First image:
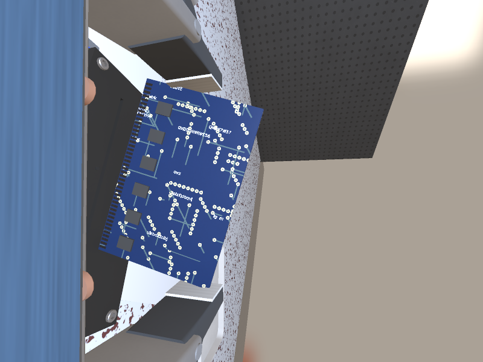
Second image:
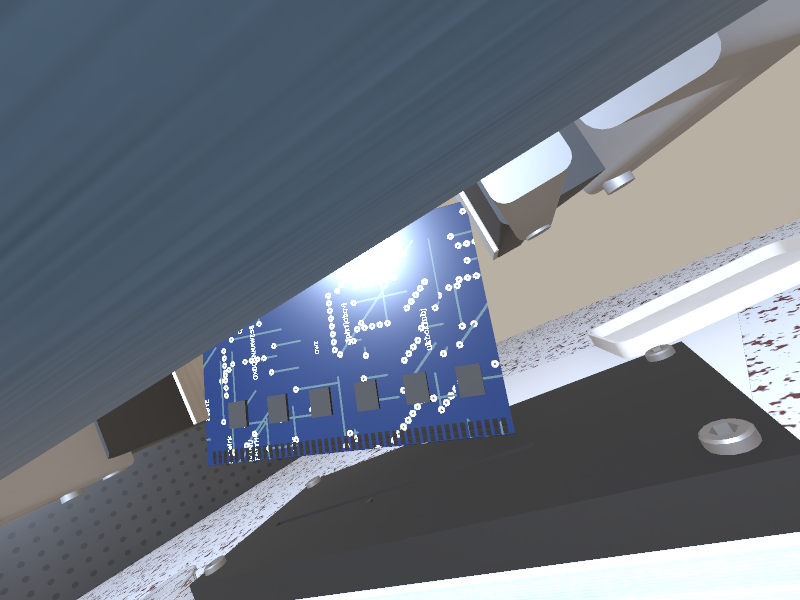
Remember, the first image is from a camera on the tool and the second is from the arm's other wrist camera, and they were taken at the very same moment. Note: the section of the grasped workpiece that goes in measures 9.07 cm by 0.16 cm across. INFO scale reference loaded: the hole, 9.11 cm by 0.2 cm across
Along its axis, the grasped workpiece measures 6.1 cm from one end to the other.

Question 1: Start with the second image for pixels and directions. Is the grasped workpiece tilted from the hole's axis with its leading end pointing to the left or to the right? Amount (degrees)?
left, 19.0°
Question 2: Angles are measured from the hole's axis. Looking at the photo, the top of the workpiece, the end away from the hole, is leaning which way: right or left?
right
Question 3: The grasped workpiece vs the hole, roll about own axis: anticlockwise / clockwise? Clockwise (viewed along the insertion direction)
anticlockwise
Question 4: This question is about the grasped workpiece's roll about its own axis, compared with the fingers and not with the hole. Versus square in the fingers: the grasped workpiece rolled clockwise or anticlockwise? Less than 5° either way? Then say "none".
none
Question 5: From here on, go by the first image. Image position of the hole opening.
[103, 170]
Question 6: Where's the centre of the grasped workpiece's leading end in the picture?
[123, 164]
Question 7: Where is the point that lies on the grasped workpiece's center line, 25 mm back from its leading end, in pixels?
[167, 178]
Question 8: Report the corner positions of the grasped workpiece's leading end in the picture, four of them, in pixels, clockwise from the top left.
[145, 82], [147, 83], [101, 244], [99, 244]
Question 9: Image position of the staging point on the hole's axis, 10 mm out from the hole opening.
[118, 170]
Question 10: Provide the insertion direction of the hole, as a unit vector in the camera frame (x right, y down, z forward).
[-0.97, 0.01, 0.24]
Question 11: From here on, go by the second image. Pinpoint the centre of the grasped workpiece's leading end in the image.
[344, 451]
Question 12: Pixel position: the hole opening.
[377, 493]
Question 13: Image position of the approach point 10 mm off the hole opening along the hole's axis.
[360, 458]
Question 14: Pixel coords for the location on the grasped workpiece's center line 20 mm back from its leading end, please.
[335, 377]
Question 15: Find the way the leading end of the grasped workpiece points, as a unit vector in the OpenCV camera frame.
[0.16, 0.97, -0.19]
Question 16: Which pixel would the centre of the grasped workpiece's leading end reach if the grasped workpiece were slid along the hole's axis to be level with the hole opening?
[367, 499]
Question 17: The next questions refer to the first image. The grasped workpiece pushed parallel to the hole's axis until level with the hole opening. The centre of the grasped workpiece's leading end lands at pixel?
[101, 165]
